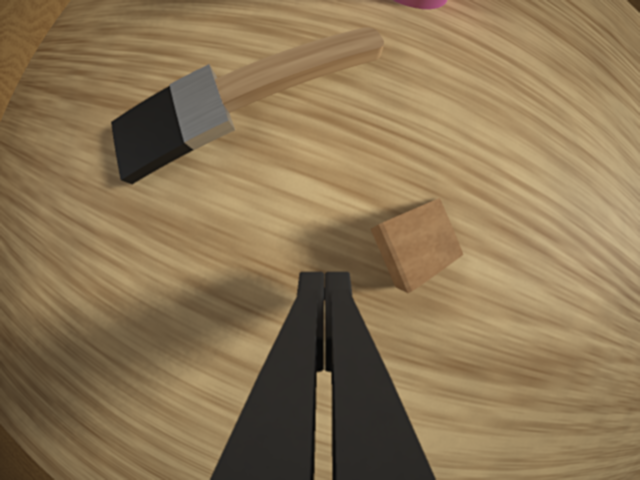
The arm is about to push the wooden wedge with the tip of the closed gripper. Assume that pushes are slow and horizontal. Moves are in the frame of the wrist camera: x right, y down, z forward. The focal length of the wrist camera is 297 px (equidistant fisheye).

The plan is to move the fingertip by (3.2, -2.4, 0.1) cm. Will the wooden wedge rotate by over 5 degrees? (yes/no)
yes

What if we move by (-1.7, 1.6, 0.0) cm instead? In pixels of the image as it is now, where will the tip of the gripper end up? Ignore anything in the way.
(285, 324)
